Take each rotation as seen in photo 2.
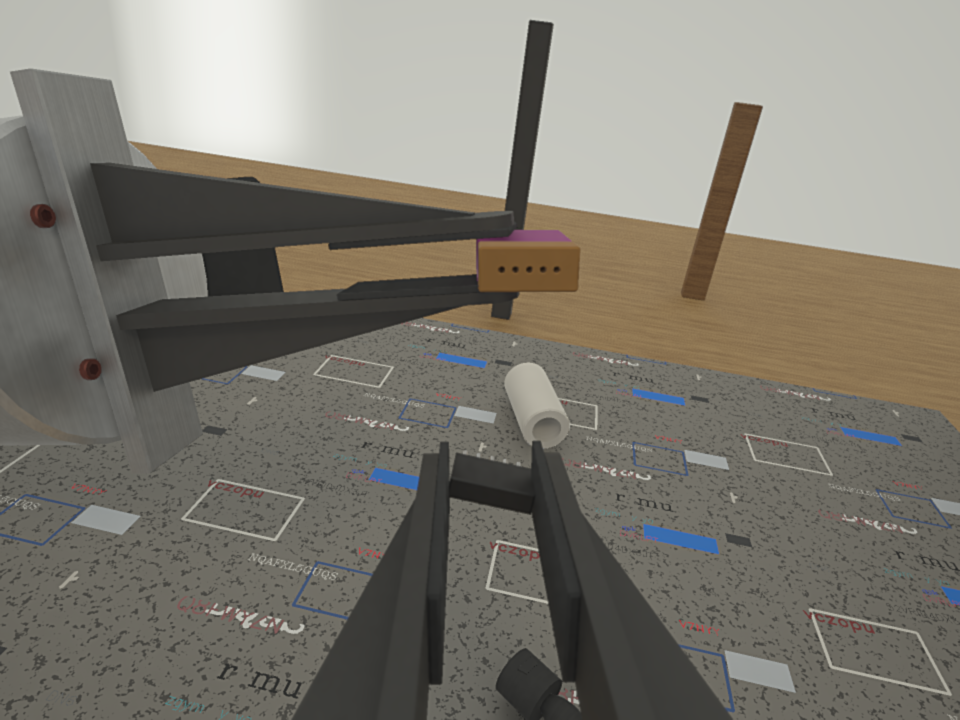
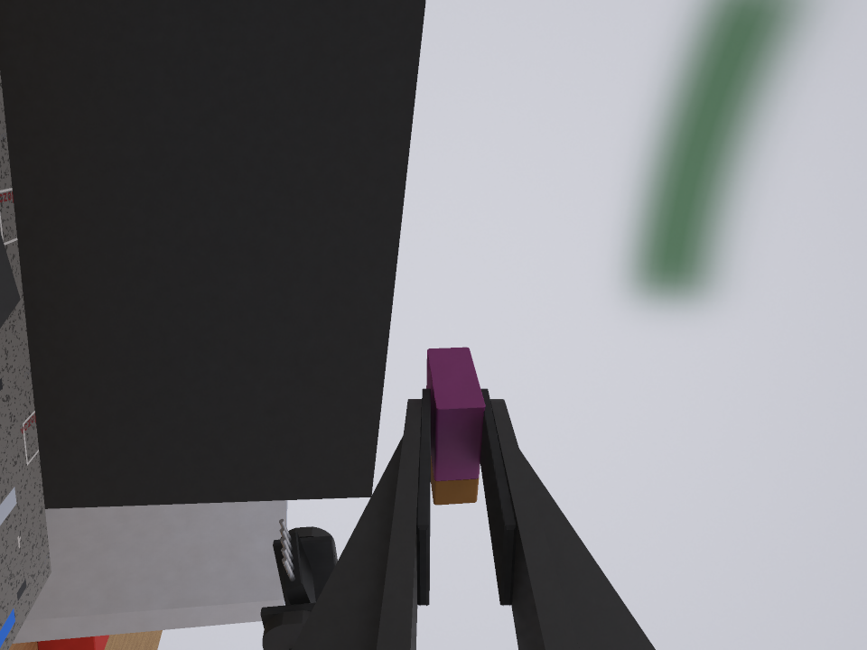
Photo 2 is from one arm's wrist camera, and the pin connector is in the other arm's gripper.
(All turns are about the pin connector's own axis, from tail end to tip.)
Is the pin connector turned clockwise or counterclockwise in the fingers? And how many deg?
12° counterclockwise
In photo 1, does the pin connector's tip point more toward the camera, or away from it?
Away
